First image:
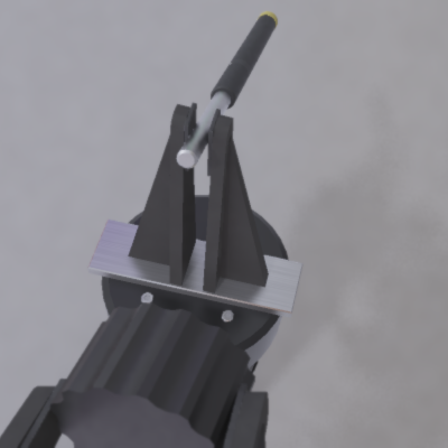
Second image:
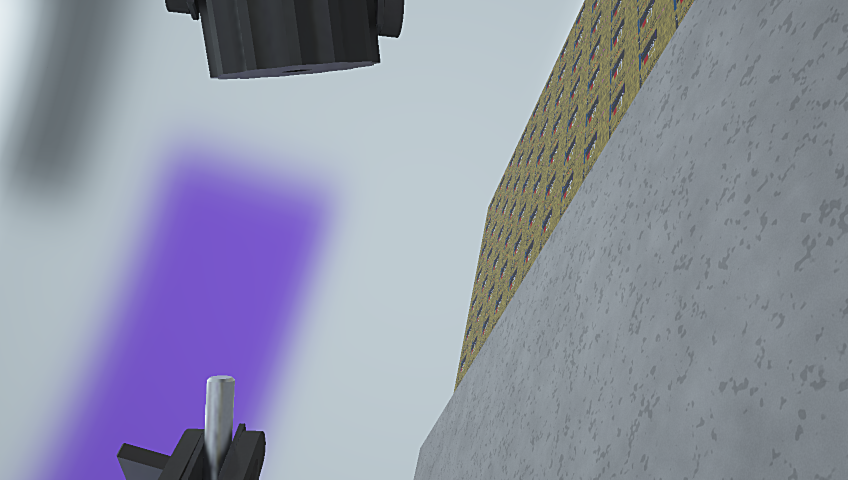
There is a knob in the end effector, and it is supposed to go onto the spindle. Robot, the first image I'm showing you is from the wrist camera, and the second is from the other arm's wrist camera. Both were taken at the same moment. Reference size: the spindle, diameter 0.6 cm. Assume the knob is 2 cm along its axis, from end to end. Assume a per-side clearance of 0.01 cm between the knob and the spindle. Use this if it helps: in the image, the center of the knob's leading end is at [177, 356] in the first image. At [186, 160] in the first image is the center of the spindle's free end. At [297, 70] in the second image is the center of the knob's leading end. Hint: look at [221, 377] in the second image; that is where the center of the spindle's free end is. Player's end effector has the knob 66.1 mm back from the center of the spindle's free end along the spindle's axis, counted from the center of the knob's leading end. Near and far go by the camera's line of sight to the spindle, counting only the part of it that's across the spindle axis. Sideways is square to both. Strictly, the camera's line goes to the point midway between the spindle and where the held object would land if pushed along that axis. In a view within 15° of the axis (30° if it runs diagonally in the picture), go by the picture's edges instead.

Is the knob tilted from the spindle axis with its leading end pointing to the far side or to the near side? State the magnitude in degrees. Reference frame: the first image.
Near side, 16.6°

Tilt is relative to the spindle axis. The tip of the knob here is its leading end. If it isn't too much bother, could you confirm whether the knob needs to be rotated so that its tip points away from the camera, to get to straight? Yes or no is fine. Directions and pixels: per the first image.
Yes

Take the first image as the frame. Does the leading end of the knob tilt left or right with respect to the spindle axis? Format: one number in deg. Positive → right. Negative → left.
+3.5

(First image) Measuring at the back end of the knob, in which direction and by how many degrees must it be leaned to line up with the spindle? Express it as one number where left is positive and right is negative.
-3.5°

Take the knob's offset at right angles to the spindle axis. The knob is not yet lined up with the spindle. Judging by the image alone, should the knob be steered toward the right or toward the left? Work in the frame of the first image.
Toward the left

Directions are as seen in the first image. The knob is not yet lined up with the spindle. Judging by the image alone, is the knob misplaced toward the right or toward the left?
Toward the right

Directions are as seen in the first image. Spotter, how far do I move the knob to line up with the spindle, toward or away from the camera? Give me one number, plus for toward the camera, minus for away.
+7 mm

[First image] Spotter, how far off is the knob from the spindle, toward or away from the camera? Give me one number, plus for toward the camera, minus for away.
-7 mm

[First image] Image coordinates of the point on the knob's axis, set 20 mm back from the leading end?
[135, 440]

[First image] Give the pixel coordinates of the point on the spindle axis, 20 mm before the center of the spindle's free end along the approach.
[167, 193]

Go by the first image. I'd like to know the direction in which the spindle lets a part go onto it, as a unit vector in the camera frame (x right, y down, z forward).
[0.01, -0.46, 0.89]

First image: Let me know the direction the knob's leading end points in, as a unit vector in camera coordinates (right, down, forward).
[0.20, -0.63, 0.75]

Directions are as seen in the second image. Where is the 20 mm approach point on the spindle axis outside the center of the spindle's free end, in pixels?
[225, 287]

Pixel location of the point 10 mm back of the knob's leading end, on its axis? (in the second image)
[290, 21]

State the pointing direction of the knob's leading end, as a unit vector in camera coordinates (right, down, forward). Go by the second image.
[0.10, 0.97, 0.21]

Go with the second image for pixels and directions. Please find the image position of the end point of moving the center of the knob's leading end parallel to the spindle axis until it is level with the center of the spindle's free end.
[284, 389]

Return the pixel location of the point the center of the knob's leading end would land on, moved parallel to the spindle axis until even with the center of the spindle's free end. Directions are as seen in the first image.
[236, 206]

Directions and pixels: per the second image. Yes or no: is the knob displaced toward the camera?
Yes

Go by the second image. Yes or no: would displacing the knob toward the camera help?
No
